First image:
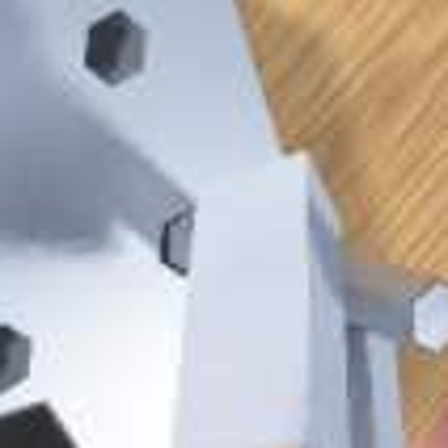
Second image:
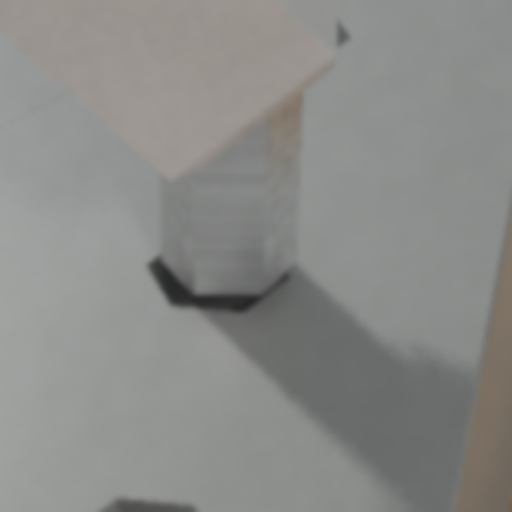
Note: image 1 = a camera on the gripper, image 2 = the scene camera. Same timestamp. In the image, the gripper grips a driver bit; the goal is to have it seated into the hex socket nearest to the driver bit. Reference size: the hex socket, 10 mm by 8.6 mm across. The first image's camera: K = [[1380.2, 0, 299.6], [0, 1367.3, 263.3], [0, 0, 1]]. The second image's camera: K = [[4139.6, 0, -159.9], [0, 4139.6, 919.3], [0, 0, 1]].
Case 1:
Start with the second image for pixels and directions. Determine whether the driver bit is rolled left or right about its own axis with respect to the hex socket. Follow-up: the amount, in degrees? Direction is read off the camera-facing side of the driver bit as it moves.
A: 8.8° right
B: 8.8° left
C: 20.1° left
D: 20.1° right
A

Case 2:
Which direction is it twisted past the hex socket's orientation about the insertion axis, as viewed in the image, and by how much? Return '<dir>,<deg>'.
counterclockwise,8.8

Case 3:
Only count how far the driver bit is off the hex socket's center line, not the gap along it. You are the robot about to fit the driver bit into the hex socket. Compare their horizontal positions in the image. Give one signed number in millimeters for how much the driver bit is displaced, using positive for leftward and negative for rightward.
-0.7 mm

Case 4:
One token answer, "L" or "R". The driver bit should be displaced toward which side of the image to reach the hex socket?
L

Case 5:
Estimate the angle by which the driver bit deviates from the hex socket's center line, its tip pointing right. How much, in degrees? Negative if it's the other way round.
-1.0
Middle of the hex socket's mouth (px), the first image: (187, 243)
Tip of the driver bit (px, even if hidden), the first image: (192, 239)
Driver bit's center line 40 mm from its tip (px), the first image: (392, 302)
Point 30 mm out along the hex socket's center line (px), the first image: (329, 295)
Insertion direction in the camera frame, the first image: [-0.62, -0.22, 0.75]
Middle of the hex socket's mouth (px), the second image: (218, 271)
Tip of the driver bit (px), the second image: (228, 266)
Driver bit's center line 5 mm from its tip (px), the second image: (230, 205)
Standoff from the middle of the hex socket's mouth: 0.3 mm
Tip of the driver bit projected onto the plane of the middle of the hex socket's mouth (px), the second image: (228, 269)
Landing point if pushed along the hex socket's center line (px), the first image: (191, 238)

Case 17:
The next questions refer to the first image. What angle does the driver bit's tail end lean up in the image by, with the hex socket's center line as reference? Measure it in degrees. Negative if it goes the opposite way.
1.6

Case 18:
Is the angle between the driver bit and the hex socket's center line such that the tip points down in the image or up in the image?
Down
